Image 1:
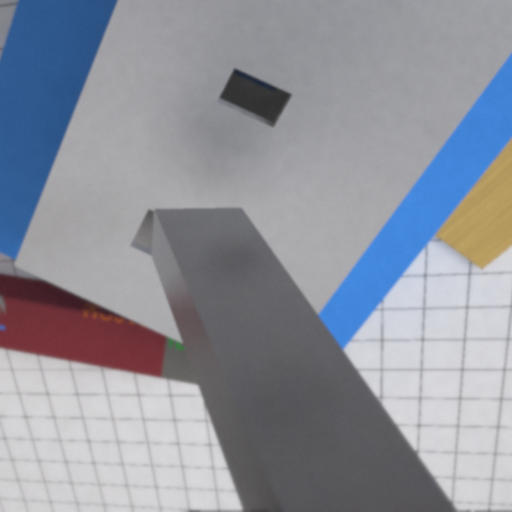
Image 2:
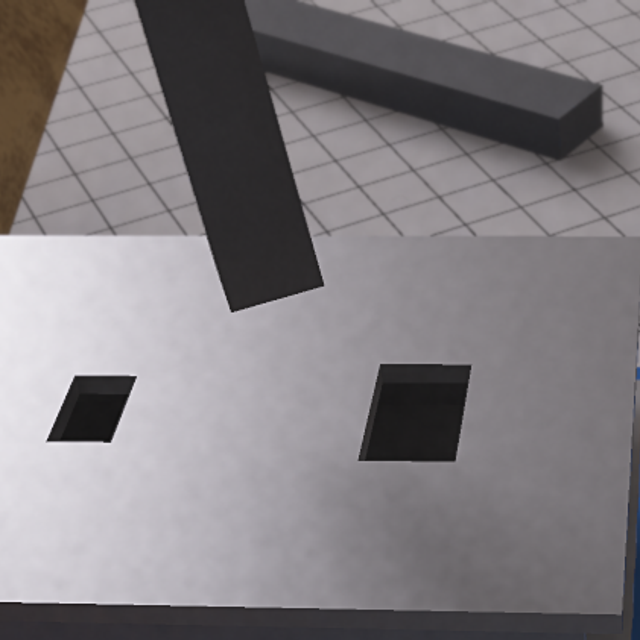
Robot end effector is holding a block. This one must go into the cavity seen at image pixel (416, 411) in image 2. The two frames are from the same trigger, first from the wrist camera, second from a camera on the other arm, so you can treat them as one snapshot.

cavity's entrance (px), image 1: [174, 244]
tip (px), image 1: [195, 231]
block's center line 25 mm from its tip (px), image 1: [234, 305]
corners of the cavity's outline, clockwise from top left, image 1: [148, 208], [221, 242], [200, 278], [129, 245]
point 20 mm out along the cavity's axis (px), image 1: [160, 300]
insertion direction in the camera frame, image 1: [0.23, -0.50, 0.83]
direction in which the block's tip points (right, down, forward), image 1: [-0.07, -0.44, 0.90]
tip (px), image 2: [268, 278]
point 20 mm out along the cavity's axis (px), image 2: [396, 235]
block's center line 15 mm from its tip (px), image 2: [222, 120]
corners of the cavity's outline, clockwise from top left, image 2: [380, 363], [471, 364], [455, 461], [357, 460]
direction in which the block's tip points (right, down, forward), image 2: [0.22, 0.87, 0.45]
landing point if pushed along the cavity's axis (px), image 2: [291, 408]
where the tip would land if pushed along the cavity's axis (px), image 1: [204, 193]
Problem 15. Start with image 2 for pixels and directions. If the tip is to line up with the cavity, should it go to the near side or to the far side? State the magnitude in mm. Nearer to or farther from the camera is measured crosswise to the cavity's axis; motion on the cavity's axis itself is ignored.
3 mm to the near side
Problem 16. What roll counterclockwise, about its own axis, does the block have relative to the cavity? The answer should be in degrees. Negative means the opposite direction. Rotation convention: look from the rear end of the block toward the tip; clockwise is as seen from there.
20.6
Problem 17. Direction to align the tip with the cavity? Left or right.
right
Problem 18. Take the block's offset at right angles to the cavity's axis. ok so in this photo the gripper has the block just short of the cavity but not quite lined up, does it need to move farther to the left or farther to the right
farther to the right
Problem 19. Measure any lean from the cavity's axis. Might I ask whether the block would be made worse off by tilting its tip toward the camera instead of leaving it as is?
Yes
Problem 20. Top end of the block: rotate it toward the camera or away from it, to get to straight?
Toward
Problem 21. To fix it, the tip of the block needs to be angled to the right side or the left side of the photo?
It needs to be angled to the left side.
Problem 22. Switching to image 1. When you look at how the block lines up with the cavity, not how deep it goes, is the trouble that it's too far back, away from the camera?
No
